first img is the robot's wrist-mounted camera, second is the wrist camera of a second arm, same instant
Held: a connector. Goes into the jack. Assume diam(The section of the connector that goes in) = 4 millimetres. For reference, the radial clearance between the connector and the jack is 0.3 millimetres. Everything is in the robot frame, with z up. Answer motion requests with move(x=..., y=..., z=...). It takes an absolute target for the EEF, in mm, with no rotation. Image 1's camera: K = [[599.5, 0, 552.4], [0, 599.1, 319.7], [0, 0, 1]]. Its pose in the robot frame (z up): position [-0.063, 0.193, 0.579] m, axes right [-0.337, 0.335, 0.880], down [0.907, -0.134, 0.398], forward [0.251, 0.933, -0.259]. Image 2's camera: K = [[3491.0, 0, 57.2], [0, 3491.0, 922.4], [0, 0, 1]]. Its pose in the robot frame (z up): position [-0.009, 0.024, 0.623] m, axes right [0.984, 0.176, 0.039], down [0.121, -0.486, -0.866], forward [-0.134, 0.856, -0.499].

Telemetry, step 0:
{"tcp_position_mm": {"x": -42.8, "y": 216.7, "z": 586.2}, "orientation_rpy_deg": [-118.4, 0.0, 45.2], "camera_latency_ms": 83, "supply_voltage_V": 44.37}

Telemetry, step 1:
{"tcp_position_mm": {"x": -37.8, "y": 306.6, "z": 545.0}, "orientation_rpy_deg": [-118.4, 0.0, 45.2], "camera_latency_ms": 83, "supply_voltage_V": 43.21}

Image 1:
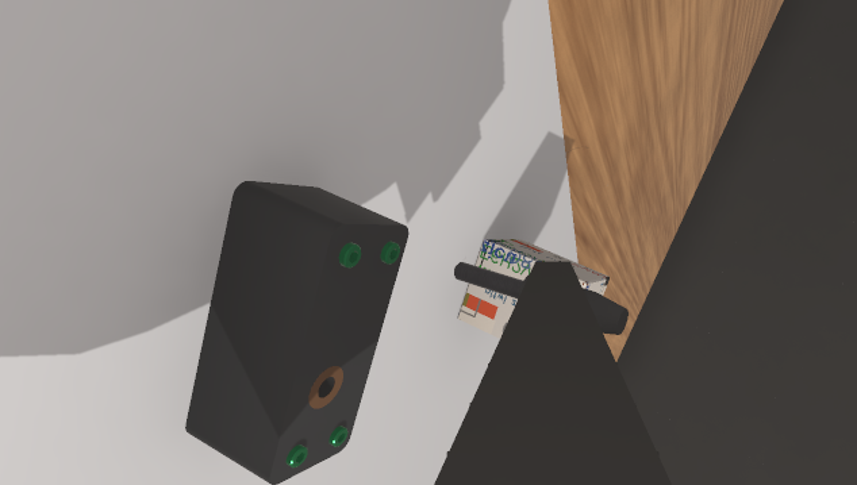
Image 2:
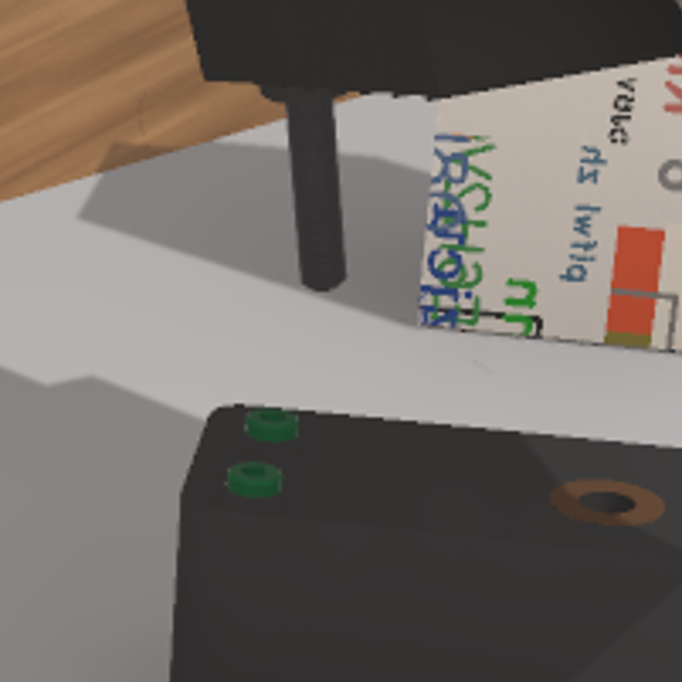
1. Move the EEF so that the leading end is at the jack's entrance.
move(x=-12.0, y=282.3, z=537.9)
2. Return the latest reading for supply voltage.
43.21 V
